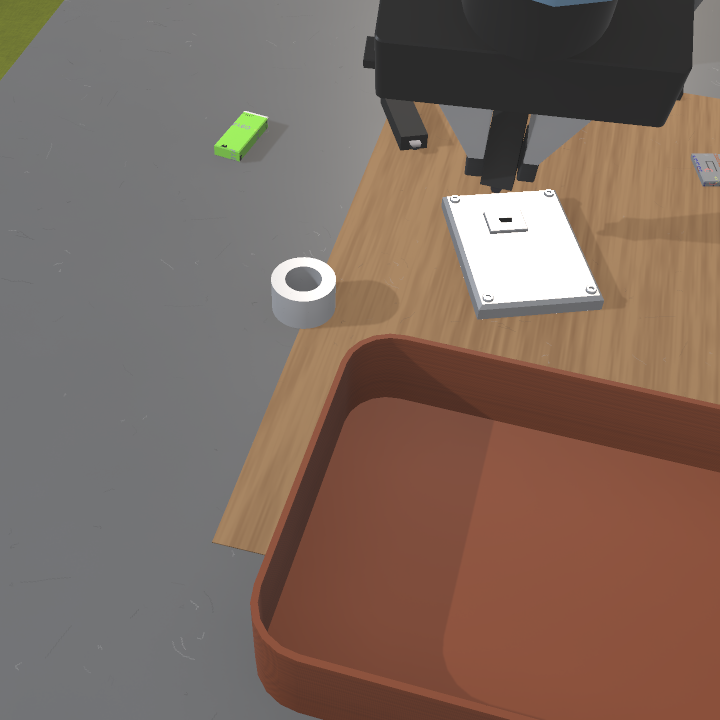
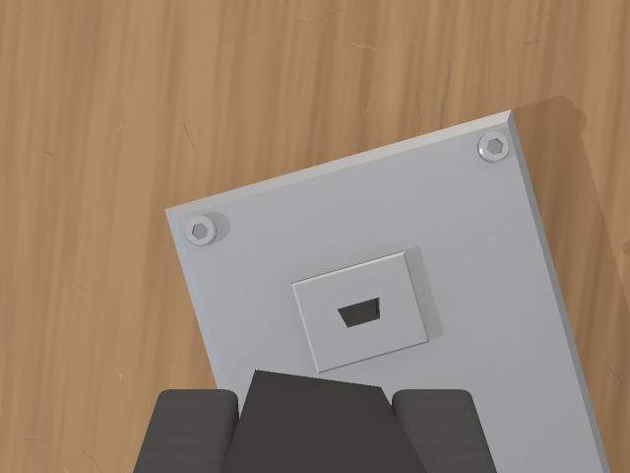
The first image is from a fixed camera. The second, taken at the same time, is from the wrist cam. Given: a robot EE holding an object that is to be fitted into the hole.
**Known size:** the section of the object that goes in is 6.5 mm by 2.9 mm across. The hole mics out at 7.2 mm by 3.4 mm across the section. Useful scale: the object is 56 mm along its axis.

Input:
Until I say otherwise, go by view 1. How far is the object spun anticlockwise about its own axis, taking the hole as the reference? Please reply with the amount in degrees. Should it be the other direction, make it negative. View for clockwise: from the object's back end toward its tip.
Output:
-24

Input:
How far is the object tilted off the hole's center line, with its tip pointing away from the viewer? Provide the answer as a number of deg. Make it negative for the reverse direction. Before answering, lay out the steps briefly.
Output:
If it were straight, the object would be seen about 53° from end-on
It's seen about 55° from end-on
Its back end leans 55 - 53 = 2° away from the viewer, so its tip points toward the viewer
Final answer: -2

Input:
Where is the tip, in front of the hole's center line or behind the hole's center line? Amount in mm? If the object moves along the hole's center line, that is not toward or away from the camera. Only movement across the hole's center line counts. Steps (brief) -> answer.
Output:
Tip at (495, 192), hole at (505, 220)
Gap along the axis ≈ 23.6 mm
Pushed straight in, it lands at (489, 228)
Its miss has a component of 11.0 px toward the viewer
Scale that way ≈ 1.22 px/mm
Offset = 11.0 / 1.22 = 9.0 mm
Final answer: In front, 9.0 mm

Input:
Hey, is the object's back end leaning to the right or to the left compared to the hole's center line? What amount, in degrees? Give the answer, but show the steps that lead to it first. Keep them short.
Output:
Tip at (495, 192)
30 mm back along its center line: (505, 140)
If it were straight, that would be at (504, 141)
The difference has a component of 1.3 px to the right
At about 2.1 px/mm, that's 1.3 / 2.1 = 0.6 mm
Its back end leans asin(0.6 / 30) = 1° that way, so its tip points to the left
Final answer: Right, 1°
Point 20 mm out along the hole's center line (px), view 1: (511, 189)
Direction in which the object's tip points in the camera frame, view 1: [-0.07, 0.69, 0.72]
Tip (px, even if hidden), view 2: (311, 402)
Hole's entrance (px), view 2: (361, 313)
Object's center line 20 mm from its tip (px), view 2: (315, 453)
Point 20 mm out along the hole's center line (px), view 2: (371, 335)
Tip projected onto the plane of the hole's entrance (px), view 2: (312, 362)

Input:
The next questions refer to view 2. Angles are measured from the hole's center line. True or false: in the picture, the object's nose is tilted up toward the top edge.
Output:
False
